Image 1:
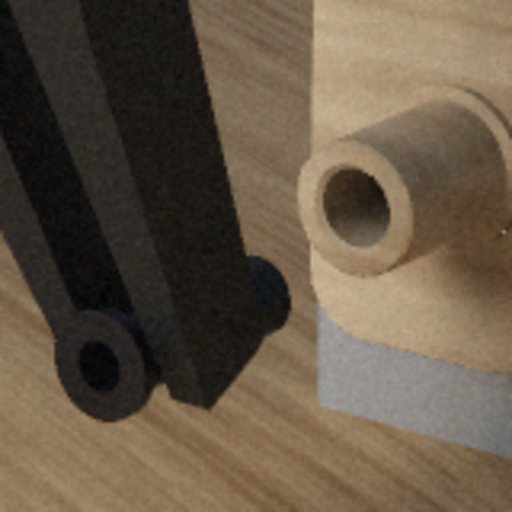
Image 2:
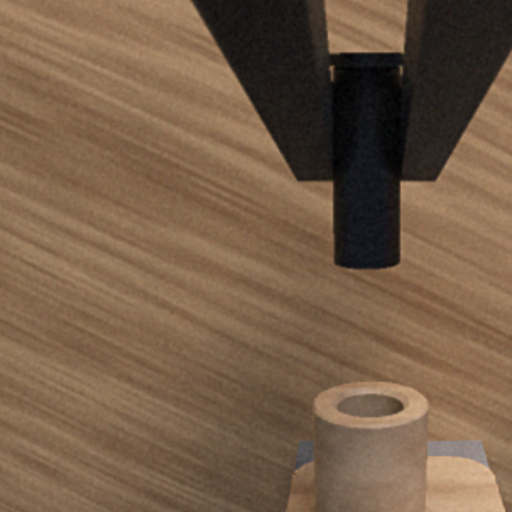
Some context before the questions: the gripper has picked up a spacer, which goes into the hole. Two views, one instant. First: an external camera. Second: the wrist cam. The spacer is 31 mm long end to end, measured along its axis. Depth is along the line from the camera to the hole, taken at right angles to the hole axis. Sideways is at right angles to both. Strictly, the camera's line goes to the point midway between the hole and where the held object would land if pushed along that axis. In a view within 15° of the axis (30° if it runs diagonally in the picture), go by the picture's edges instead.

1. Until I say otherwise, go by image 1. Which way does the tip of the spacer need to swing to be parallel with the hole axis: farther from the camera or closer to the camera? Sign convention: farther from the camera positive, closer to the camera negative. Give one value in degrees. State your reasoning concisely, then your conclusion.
Tip at (257, 295)
30 mm back along its center line: (106, 363)
If it were straight, that would be at (106, 363)
The difference has a component of 0.0 px farther from the camera
At about 6.28 px/mm, that's 0.0 / 6.28 = 0.0 mm
Its back end leans asin(0.0 / 30) = 0° that way
Final answer: 0
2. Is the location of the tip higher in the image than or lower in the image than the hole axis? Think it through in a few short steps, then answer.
Tip at (257, 295), hole at (352, 209)
Gap along the axis ≈ 20.6 mm
Pushed straight in, it lands at (355, 251)
Its miss has a component of 39.0 px down in the image
Scale that way ≈ 8.01 px/mm
Offset = 39.0 / 8.01 = 4.9 mm
Final answer: lower
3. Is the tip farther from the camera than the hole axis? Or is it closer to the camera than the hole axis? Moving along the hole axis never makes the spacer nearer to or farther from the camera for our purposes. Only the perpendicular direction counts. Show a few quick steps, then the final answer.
Image 1: tip at (257, 295), hole at (352, 209)
Image 2: tip at (366, 261), hole at (370, 401)
Let g be the gap along the axis, d the offset away from image 1's camera, and s the offset downward in image 1
s ≈ 4.9 mm
In image 1 it looks 14.8 mm out along the axis: 0.63 g + 0.78 d - 0.01 s = 14.8
In image 2 it looks 21.1 mm out along the axis: 0.92 g + 0.2 d + 0.33 s = 21.1
Solving: g = 20.7 mm, d = 2.3 mm
Final answer: farther
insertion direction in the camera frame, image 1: [0.62, -0.18, 0.77]
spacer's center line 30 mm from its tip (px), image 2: (366, 61)
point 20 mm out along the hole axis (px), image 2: (370, 274)
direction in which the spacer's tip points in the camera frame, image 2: [0.00, 0.96, 0.30]
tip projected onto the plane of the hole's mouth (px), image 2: (367, 388)
